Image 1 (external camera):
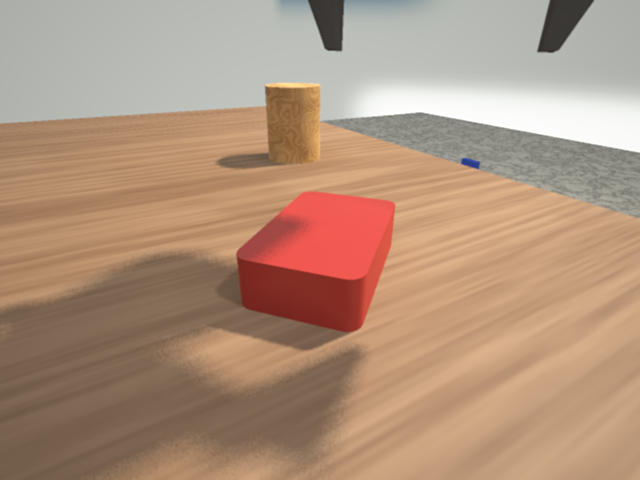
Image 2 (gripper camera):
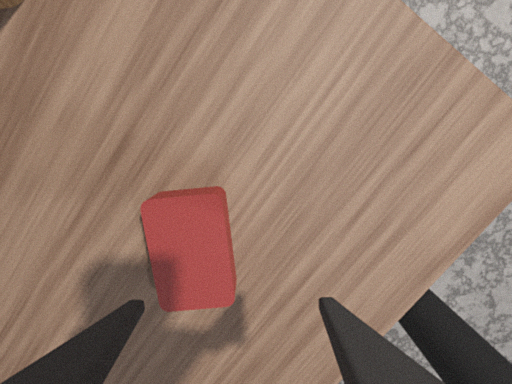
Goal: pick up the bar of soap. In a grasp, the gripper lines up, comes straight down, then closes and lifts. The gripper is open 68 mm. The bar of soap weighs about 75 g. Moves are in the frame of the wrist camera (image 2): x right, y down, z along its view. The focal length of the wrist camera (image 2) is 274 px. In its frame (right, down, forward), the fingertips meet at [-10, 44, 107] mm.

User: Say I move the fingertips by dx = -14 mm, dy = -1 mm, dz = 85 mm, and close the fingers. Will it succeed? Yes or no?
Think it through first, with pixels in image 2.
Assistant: Open fingertips: [173, 253] and [270, 252]
Their height above the table: 9 mm
Way in: a finger hits the bar of soap at [167, 260].
Answer: No
